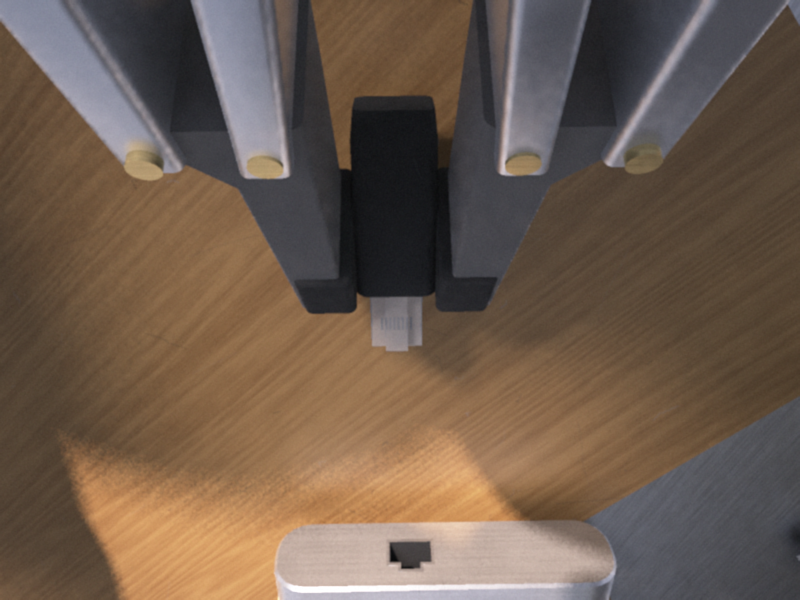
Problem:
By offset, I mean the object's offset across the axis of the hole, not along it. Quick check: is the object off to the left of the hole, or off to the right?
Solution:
It's off to the left.
